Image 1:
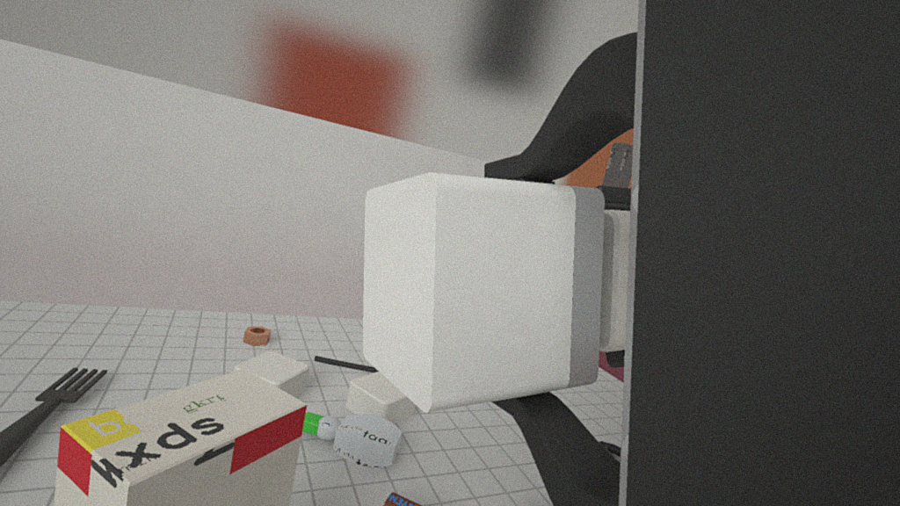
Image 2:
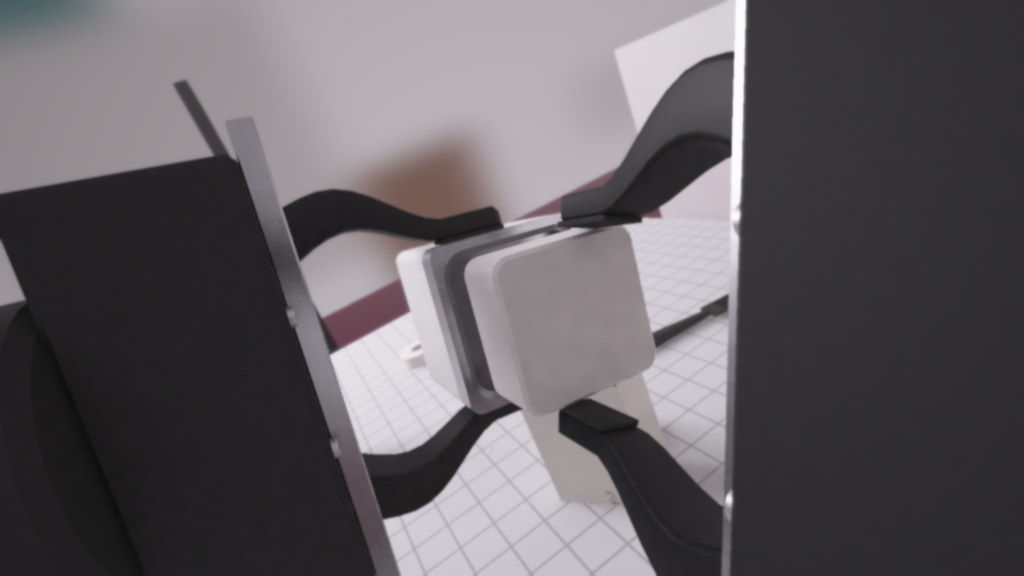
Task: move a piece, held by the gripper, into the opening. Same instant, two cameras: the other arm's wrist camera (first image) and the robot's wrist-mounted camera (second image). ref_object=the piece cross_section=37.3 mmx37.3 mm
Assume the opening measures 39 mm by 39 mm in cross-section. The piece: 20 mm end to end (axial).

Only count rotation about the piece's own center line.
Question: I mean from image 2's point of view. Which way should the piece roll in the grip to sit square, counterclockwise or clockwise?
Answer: Clockwise

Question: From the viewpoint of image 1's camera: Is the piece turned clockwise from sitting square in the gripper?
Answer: Yes

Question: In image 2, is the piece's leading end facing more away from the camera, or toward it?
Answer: Away

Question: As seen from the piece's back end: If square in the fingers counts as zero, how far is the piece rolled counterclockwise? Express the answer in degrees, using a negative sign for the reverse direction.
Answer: 16
